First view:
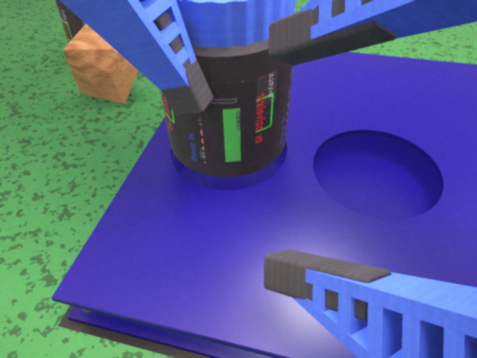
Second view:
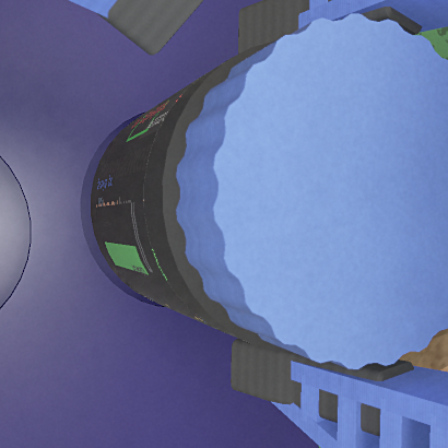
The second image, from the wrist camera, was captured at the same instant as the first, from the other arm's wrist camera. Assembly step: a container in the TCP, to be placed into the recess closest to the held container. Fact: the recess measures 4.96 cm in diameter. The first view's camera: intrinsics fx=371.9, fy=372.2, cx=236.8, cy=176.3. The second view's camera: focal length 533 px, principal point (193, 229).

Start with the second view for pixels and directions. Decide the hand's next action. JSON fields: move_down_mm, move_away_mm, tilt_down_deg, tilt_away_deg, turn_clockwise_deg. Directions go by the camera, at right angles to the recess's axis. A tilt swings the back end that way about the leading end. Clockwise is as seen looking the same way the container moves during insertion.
{"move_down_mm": 0.2, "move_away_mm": 0.0, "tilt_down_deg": 0, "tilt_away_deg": 0, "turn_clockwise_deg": 0}
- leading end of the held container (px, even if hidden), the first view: (228, 139)
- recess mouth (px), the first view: (228, 146)
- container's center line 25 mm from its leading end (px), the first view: (225, 87)
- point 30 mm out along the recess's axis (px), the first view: (225, 86)
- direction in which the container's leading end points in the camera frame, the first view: [0.02, 0.69, 0.73]
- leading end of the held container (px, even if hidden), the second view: (187, 206)
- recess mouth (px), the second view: (180, 207)
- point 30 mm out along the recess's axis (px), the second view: (236, 204)
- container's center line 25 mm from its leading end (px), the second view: (234, 203)
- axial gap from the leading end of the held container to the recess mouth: 4.5 mm
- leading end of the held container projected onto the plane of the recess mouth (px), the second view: (180, 207)
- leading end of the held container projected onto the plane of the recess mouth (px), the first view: (228, 147)
